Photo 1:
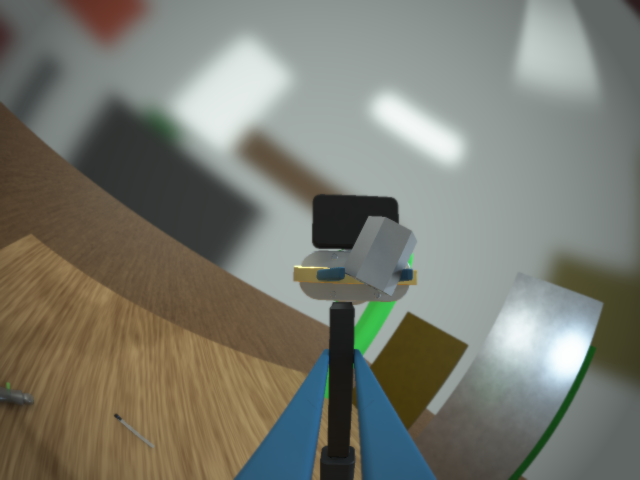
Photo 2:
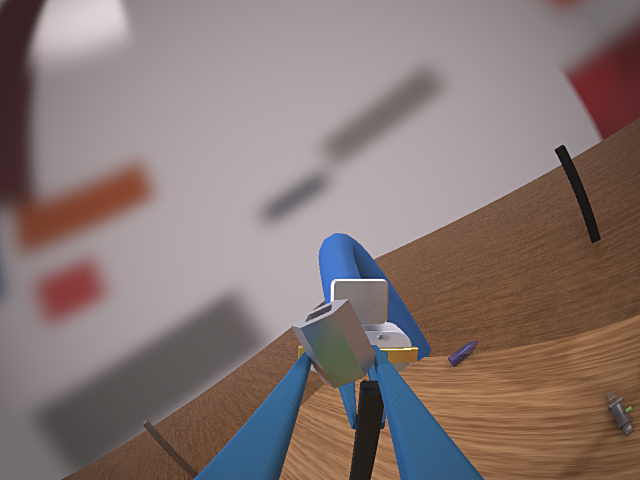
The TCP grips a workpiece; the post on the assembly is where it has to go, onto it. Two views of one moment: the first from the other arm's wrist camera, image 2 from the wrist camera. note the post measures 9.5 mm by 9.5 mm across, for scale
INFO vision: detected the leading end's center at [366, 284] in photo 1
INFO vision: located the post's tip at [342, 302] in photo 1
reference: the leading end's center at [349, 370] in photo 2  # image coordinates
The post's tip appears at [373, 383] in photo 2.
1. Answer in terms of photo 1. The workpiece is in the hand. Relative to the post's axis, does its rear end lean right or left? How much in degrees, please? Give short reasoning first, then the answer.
Leading end at [366, 284]
20 mm back along its center line: [388, 239]
If it were straight, that would be at [365, 234]
The difference has a component of 22.5 px right
At about 2.45 px/mm, that's 22.5 / 2.45 = 9.2 mm
Its rear end leans asin(9.2 / 20) = 27° that way, so its leading end points left
Answer: Right, 27°

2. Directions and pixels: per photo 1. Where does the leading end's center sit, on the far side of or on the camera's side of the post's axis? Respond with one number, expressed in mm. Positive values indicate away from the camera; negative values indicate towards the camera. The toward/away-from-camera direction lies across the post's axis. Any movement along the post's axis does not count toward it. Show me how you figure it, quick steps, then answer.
Photo 1: leading end at [366, 284], post at [342, 302]
Photo 2: leading end at [349, 370], post at [373, 383]
Let g be the gap along the axis, d the offset away from photo 1's camera, and s the offset to the right in photo 1
s ≈ 9.4 mm
In photo 1 it looks 7.2 mm out along the axis: 1.0 g + 0.09 d = 7.2
In photo 2 it looks 4.5 mm out along the axis: 0.86 g - 0.51 d - 0.05 s = 4.5
Solving: g = 7.0 mm, d = 2.1 mm
Answer: 2.1
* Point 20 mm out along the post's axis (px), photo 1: [342, 251]
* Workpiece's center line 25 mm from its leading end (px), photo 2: [319, 313]
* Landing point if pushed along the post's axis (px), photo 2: [348, 385]
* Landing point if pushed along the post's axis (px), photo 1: [366, 302]
